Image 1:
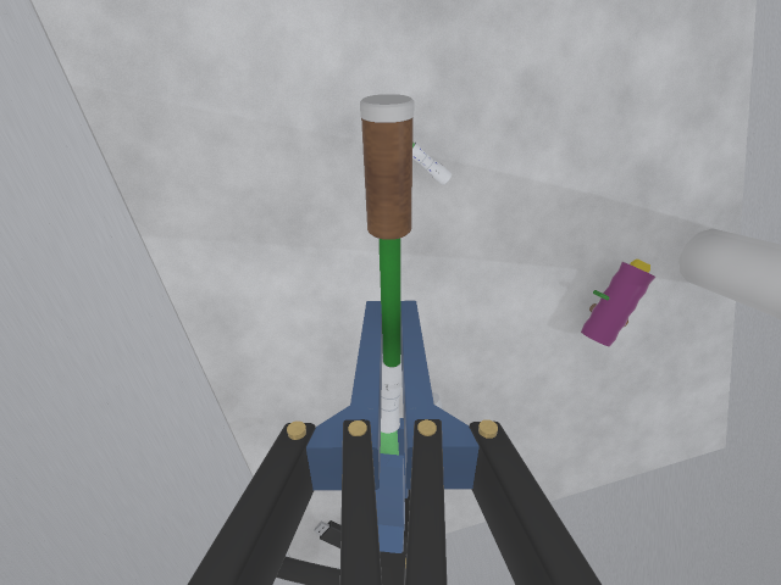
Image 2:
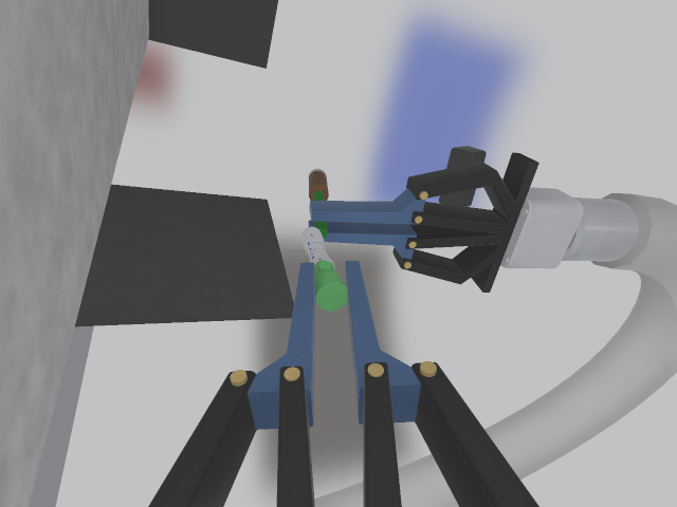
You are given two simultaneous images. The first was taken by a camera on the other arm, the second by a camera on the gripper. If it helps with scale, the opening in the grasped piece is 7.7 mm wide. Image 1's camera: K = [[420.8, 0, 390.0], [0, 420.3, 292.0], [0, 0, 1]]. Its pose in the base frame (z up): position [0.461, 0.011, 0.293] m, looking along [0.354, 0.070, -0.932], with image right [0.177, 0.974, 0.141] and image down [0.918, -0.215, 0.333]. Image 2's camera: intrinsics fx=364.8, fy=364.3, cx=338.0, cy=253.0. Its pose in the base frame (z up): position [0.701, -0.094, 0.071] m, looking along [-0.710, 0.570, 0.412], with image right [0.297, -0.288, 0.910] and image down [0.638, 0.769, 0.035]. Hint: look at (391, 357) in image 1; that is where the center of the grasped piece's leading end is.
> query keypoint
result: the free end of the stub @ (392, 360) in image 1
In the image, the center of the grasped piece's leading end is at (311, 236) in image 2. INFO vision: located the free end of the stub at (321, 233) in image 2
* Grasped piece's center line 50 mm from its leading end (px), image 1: (385, 443)
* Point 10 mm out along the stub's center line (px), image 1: (392, 378)
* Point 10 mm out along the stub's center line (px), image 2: (322, 242)
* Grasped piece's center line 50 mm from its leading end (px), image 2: (327, 283)
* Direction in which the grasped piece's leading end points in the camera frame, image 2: [-0.21, -0.45, 0.87]
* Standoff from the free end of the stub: 4 mm
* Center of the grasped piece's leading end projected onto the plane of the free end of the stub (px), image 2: (311, 232)
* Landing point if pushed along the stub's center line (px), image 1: (391, 350)
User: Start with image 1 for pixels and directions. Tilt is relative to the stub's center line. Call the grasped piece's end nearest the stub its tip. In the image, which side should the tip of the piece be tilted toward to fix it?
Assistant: Left
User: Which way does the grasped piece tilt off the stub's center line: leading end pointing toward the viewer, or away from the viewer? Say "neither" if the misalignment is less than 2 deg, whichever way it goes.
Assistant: Away
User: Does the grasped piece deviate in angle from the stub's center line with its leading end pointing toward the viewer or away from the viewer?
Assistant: Away
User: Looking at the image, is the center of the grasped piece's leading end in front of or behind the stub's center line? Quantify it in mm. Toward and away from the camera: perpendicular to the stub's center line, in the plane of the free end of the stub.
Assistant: Behind, 6 mm
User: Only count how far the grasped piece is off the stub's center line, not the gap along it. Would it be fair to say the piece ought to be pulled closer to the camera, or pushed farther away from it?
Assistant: pulled
